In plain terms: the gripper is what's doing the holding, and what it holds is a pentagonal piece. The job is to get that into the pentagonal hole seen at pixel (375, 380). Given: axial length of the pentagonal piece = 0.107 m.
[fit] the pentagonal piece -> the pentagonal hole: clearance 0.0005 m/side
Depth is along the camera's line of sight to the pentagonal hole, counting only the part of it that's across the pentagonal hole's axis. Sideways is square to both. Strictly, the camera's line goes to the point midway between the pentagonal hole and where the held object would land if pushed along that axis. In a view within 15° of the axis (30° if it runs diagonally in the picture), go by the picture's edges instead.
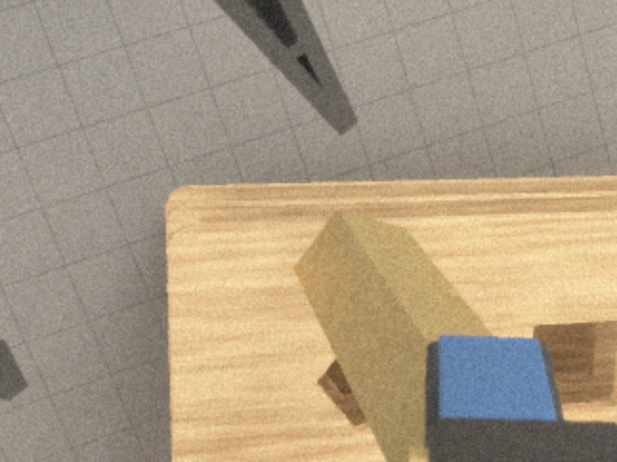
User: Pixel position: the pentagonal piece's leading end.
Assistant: [355, 264]
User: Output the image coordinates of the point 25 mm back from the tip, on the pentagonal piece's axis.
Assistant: [382, 308]
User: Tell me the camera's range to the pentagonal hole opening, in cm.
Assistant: 27.7 cm
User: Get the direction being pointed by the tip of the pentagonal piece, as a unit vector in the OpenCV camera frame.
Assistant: [-0.31, -0.27, 0.91]
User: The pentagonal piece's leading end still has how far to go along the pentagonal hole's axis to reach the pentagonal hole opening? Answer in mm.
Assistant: 14.7 mm
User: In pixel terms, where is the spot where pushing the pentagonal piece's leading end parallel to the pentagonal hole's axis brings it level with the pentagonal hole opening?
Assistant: [344, 243]
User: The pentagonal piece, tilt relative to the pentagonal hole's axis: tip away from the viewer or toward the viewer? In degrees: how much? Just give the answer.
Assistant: toward, 1 degree
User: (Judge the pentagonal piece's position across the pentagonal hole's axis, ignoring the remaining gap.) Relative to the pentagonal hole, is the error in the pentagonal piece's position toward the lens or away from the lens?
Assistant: Toward the lens
